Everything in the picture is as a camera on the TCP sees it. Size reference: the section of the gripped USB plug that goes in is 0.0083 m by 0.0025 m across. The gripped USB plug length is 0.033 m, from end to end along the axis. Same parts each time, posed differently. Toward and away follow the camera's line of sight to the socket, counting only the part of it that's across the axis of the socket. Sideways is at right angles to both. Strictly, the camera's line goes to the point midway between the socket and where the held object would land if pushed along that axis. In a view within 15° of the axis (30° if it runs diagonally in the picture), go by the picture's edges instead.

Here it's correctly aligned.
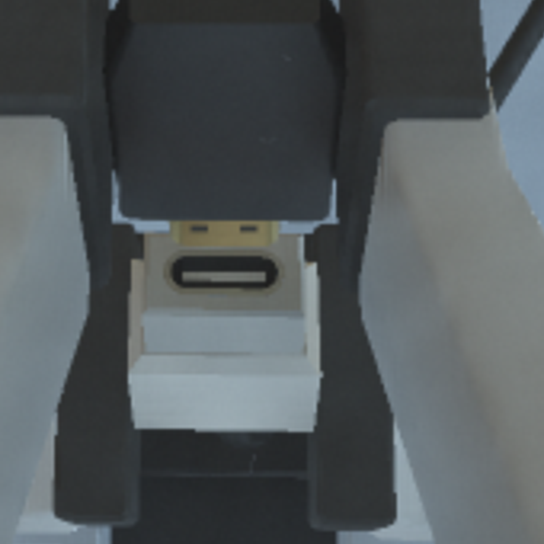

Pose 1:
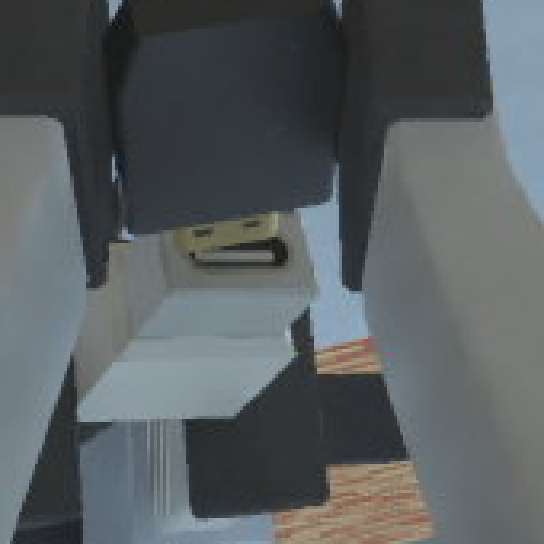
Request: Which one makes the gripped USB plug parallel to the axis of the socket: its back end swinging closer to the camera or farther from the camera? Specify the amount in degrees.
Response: Farther, 16°

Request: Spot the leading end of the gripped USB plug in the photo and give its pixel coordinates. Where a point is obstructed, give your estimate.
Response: (224, 232)

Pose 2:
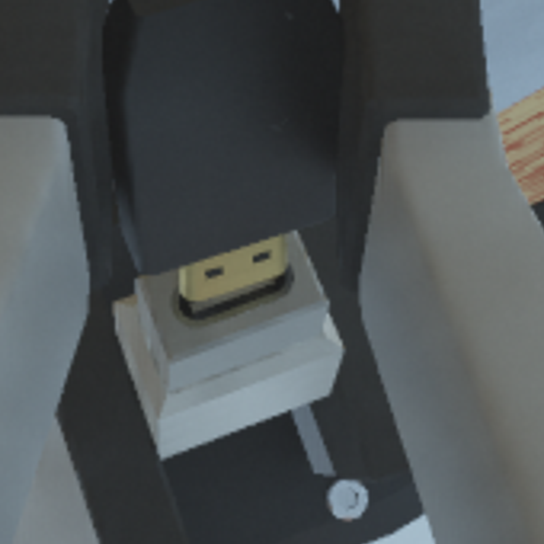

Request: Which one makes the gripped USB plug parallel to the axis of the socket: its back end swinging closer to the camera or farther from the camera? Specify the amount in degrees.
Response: Closer, 14°

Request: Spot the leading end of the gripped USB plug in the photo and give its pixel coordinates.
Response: (233, 276)

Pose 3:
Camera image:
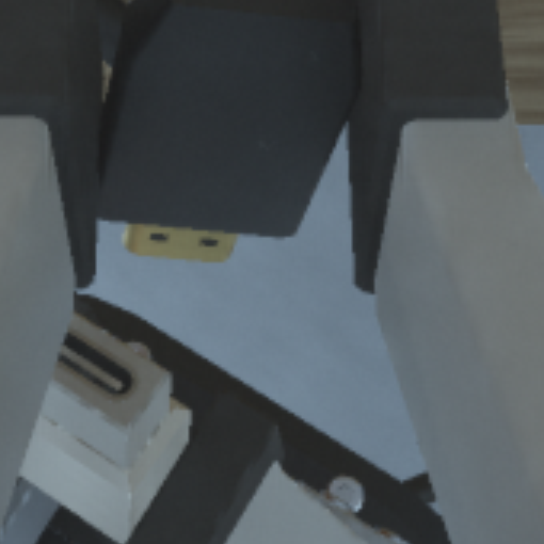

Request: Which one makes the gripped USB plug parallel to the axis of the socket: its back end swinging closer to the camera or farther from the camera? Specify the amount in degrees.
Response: Farther, 1°

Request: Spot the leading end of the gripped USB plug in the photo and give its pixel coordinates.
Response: (177, 245)

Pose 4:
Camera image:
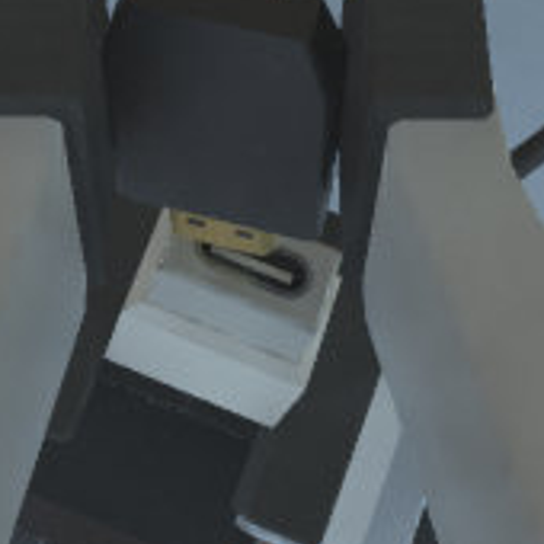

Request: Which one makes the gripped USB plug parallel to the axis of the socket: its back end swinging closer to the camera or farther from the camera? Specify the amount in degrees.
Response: Closer, 1°

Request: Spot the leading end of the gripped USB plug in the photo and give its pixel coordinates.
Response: (224, 232)

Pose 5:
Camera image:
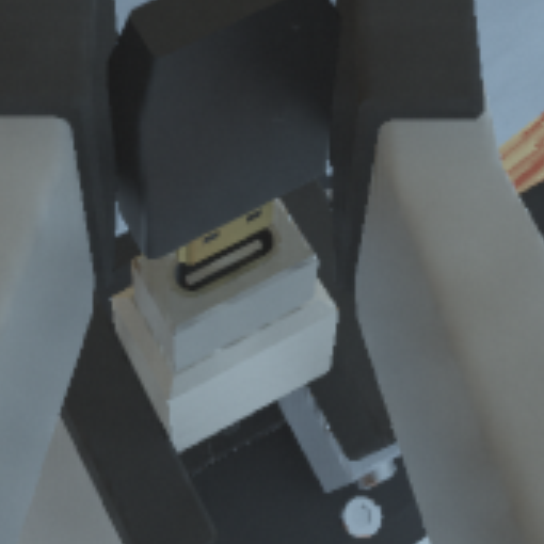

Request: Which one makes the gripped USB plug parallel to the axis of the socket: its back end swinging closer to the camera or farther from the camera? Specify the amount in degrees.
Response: 0°

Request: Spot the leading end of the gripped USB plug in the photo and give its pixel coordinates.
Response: (223, 232)

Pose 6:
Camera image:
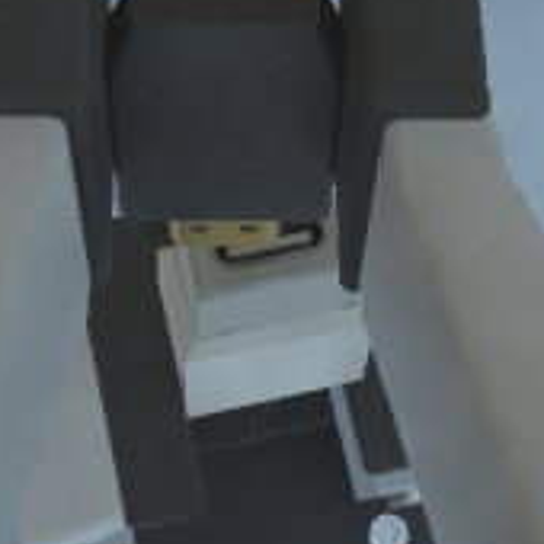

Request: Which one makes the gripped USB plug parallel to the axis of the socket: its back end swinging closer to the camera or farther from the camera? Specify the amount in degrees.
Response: Closer, 1°

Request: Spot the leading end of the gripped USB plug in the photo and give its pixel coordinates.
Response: (224, 232)

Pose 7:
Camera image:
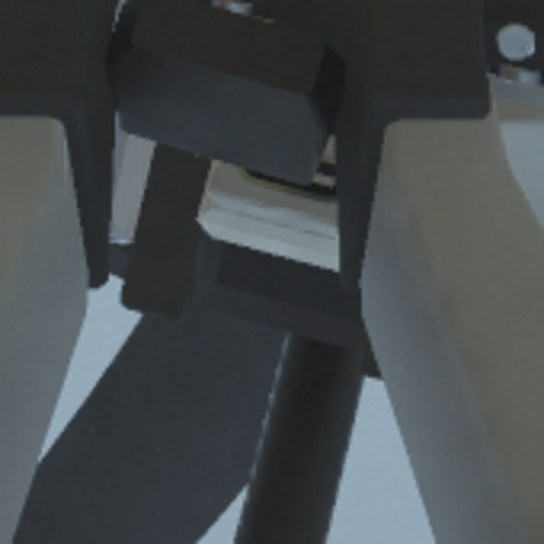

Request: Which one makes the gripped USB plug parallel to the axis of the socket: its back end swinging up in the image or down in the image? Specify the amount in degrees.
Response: Down, 1°

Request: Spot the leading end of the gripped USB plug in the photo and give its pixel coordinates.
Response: (221, 145)
